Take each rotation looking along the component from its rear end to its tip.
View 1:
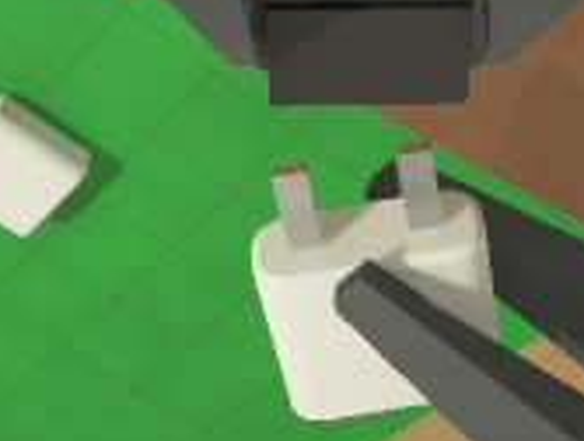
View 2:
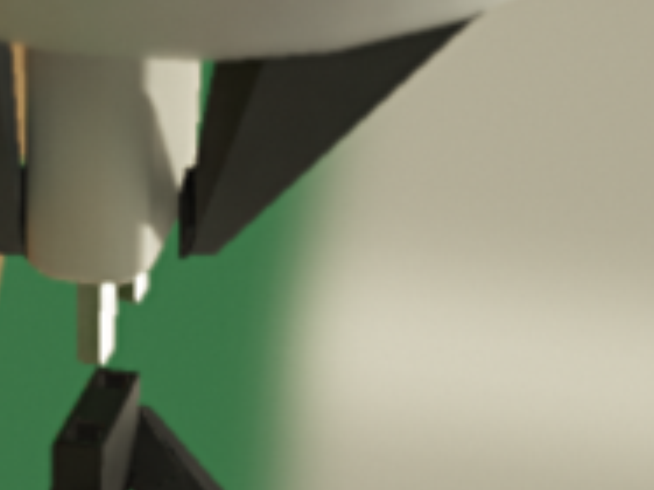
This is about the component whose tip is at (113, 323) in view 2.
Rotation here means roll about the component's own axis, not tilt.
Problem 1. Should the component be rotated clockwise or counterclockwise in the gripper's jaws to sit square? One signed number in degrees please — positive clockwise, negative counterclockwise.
-17
